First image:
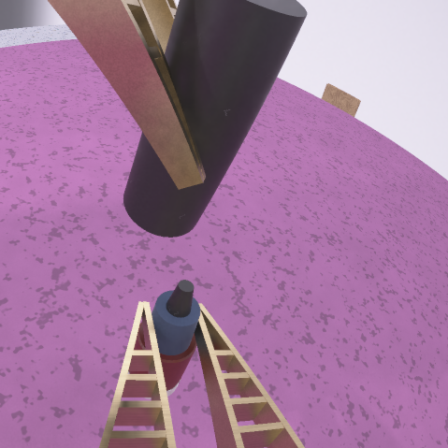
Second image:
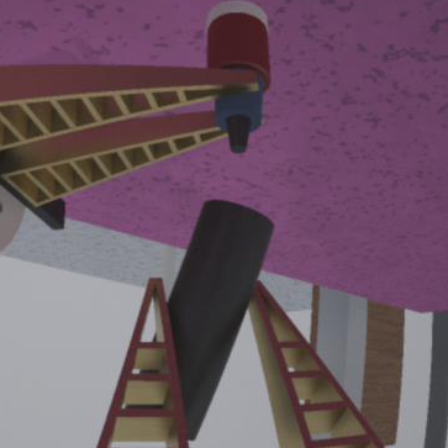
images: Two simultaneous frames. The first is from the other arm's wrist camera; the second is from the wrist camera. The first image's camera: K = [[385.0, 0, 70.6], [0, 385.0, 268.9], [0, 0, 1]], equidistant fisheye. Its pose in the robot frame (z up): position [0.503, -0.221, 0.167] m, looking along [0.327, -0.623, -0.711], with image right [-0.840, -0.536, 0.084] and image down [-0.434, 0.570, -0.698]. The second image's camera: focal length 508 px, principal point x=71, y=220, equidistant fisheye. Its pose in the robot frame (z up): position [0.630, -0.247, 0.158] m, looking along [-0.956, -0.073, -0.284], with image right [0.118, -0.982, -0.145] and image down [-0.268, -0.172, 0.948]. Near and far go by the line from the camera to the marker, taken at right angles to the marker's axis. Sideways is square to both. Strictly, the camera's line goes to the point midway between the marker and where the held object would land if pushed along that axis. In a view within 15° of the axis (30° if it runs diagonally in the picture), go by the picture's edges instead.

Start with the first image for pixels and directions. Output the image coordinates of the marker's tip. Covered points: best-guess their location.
x=186, y=285
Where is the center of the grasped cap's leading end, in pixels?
x=161, y=205
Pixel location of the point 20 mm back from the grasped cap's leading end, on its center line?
x=188, y=143
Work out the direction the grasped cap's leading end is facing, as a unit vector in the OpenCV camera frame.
[-0.08, 0.48, 0.87]
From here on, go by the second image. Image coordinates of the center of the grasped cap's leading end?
x=239, y=215
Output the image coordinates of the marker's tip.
x=238, y=149
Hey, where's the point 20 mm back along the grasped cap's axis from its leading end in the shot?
x=212, y=292
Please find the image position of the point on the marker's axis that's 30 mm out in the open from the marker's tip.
x=234, y=249
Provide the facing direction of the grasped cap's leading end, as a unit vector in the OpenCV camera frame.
[0.38, -0.91, 0.15]
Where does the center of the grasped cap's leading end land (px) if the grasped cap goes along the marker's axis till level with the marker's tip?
x=241, y=128
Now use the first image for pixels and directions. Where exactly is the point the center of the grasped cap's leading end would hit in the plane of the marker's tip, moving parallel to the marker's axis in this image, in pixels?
x=145, y=278
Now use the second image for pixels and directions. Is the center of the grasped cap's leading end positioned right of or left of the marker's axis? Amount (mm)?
right, 0.8 mm
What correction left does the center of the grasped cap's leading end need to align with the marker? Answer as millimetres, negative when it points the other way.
0.8
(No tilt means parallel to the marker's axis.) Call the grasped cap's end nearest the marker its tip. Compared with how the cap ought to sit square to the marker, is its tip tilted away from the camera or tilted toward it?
Toward it
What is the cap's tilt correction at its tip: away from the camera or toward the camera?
The tip needs 6° away from the camera.
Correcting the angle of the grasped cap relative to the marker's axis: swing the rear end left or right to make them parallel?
right
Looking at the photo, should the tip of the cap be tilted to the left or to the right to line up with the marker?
To the left.
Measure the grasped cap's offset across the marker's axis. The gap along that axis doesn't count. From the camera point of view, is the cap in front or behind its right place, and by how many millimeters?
In front, 11.7 mm
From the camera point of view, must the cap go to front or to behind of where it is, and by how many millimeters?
To behind, 11.7 mm
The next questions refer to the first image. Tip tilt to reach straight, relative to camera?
14° toward the camera.
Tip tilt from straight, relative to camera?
14° away from the camera.
